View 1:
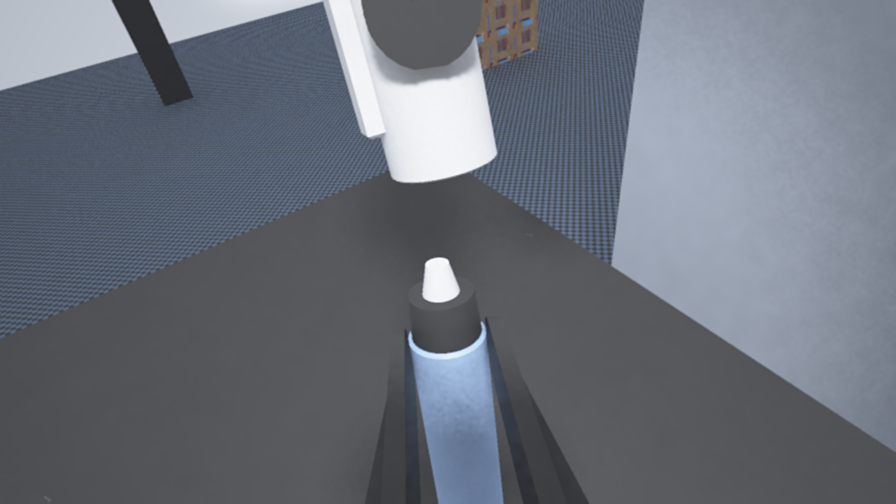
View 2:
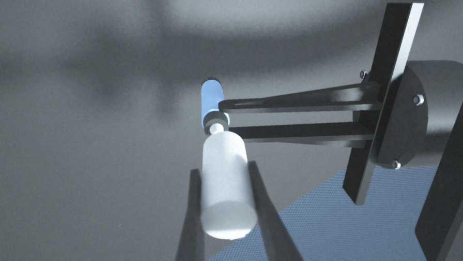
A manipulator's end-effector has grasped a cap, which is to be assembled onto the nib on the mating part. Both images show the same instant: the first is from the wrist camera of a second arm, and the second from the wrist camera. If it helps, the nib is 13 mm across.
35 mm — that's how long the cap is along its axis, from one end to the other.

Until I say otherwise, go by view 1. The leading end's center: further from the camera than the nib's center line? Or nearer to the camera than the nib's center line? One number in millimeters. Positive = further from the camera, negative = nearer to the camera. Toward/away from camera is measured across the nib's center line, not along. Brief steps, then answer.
View 1: leading end at (444, 164), nib at (437, 263)
View 2: leading end at (223, 148), nib at (217, 135)
Let g be the gap along the axis, d the offset away from view 1's camera, and s the offset to the right in view 1
s ≈ 3.2 mm
In view 1 it looks 14.7 mm out along the axis: 0.89 g + 0.46 d - 0.01 s = 14.7
In view 2 it looks 2.0 mm across the axis (right is positive): -0.99 d + 0.11 s = 2.0
Solving: g = 17.4 mm, d = -1.7 mm
Answer: -1.7
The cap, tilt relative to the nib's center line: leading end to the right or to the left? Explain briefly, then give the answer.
Leading end at (444, 164)
10 mm back along its center line: (428, 98)
If it were straight, that would be at (435, 97)
The difference has a component of 6.9 px to the left
At about 6.98 px/mm, that's 6.9 / 6.98 = 1.0 mm
Its back end leans asin(1.0 / 10) = 6° that way, so its leading end points to the right
Answer: right
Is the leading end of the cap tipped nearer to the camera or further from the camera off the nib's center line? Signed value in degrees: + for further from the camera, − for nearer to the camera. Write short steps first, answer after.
If it were straight, the cap would be seen about 73° from end-on
It's seen about 75° from end-on
Its back end leans 75 - 73 = 2° further from the camera, so its leading end points nearer to the camera
Answer: -2
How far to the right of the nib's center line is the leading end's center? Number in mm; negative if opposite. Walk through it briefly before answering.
Leading end at (444, 164), nib at (437, 263)
Gap along the axis ≈ 17.5 mm
Pushed straight on, it lands at (456, 265)
Its miss has a component of 19.0 px to the right
Scale that way ≈ 5.93 px/mm
Offset = 19.0 / 5.93 = 3.2 mm
Answer: +3.2
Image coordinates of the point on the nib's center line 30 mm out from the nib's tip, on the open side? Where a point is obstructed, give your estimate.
(410, 80)
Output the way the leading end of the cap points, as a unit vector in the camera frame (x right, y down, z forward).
[0.22, 0.89, 0.41]
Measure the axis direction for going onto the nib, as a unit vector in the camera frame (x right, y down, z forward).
[0.12, 0.89, 0.45]
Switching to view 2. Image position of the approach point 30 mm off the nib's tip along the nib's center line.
(221, 173)
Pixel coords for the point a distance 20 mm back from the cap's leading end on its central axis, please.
(226, 183)
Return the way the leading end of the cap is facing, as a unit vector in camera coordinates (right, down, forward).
[-0.06, -0.53, 0.84]
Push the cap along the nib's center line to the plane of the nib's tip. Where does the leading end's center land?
(220, 128)
